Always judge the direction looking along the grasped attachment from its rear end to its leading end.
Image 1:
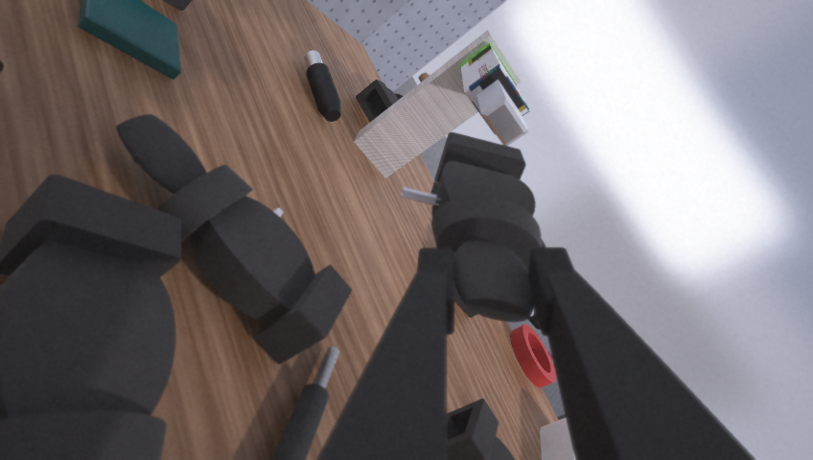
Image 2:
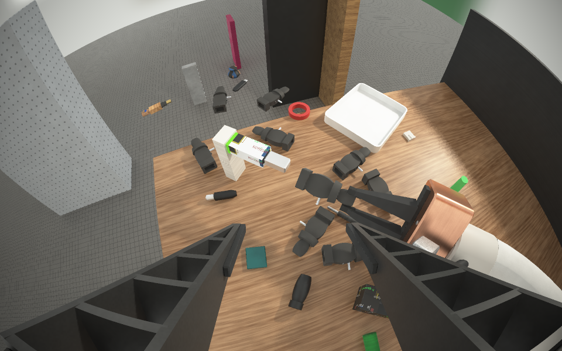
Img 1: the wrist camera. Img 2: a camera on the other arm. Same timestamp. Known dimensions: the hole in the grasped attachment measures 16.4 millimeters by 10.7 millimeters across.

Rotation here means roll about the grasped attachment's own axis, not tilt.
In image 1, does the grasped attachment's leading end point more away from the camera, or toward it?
Away

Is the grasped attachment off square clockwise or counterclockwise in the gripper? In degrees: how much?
16 degrees clockwise
